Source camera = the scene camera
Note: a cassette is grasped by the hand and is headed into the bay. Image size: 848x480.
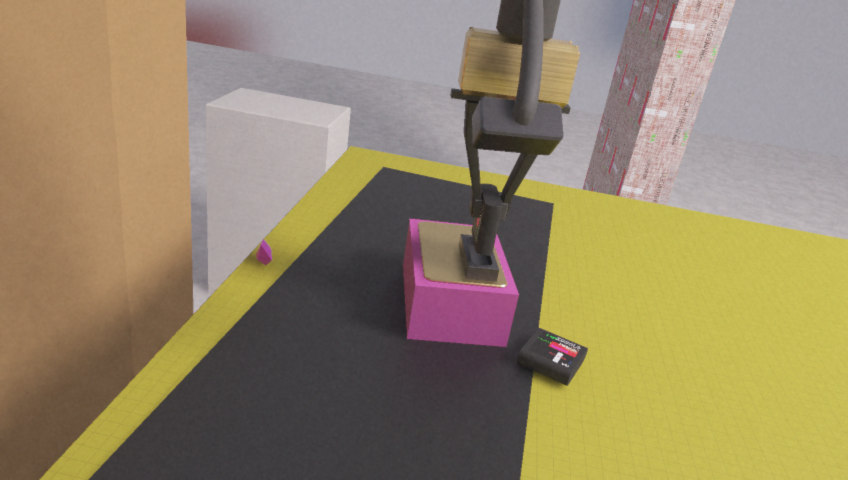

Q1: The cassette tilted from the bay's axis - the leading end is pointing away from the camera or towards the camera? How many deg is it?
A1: 0°
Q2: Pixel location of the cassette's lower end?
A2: (481, 241)
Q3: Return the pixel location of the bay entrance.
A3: (479, 250)
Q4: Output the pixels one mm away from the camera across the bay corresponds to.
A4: 0.5
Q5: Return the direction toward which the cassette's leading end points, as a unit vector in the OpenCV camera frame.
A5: [-0.14, 0.89, 0.44]
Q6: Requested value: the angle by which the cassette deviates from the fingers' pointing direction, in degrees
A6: 0°
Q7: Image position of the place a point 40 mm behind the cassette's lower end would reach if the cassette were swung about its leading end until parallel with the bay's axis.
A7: (489, 200)
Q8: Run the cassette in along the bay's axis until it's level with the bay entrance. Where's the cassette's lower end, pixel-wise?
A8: (479, 252)
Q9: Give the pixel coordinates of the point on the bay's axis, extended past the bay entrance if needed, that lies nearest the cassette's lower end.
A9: (481, 240)
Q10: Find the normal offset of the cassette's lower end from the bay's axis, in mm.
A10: 2.8 mm
